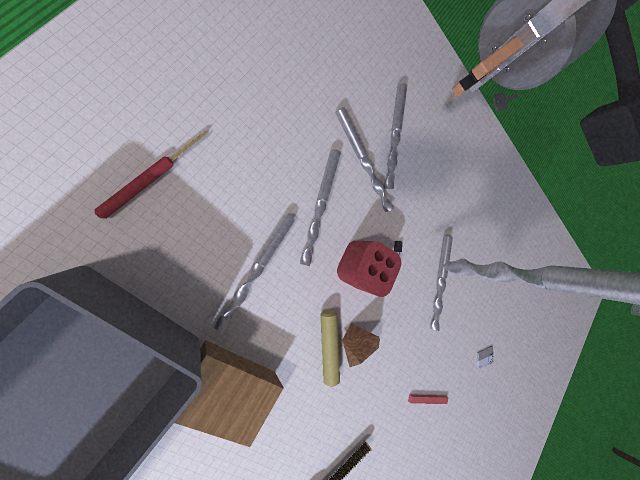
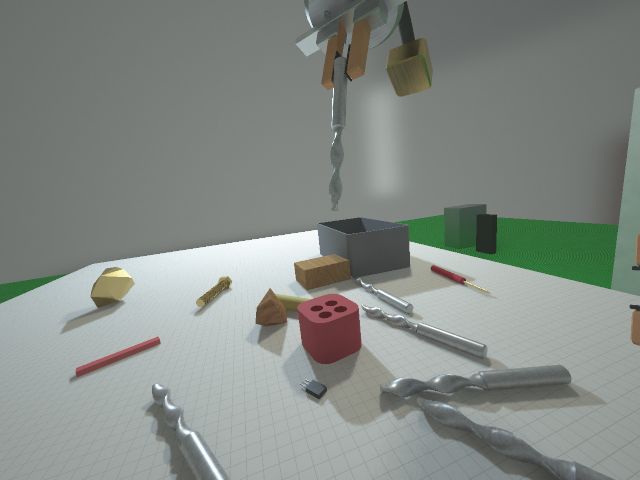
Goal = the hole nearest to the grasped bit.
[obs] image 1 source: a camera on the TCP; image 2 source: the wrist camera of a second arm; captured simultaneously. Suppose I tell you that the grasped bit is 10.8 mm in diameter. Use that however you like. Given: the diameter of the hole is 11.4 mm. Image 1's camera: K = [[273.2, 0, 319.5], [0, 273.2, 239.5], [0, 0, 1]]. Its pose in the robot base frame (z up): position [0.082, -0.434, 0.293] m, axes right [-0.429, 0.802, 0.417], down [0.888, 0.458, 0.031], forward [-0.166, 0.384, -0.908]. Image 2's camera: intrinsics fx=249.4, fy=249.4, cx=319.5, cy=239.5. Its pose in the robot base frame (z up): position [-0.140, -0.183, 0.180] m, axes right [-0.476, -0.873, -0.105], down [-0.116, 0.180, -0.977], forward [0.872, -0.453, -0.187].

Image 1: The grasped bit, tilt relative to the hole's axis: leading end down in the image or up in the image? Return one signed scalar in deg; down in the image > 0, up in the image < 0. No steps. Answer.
1
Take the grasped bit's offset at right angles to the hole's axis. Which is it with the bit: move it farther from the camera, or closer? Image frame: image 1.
Move it farther from the camera, 5 mm.
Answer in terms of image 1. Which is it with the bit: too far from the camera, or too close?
Too close to the camera, 5 mm.
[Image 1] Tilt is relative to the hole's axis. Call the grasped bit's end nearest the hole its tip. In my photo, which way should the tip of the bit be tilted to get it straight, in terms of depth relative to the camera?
Toward the camera
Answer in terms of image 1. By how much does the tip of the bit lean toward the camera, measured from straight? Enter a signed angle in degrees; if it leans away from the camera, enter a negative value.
-12°
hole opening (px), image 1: (379, 255)
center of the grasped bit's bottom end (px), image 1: (449, 265)
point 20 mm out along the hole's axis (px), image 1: (393, 257)
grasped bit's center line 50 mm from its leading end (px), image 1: (520, 273)
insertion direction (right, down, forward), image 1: [-0.42, -0.03, 0.91]
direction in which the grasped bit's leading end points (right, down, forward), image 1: [-0.22, 0.01, 0.98]
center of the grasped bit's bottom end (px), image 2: (334, 210)
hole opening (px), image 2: (340, 309)
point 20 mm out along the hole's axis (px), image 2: (338, 286)
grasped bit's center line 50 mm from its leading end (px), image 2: (337, 146)
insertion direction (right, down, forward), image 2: [0.10, 0.98, 0.19]
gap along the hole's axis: 83 mm
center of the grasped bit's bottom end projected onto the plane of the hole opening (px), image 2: (343, 306)
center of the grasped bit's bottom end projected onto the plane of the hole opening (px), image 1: (375, 255)
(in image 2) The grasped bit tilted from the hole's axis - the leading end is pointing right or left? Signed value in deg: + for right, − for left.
-8
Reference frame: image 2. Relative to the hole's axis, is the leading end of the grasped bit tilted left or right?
left
